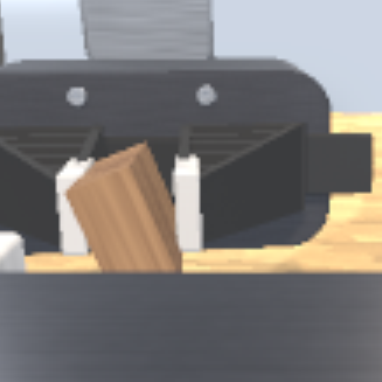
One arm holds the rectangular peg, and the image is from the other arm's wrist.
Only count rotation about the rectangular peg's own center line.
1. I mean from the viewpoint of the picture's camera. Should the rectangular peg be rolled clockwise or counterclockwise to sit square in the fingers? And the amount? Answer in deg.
clockwise, 21°
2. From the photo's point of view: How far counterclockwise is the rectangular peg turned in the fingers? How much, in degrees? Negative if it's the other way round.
21
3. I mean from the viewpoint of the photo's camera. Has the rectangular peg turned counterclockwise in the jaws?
yes
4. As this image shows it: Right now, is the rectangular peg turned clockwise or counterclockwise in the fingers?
counterclockwise
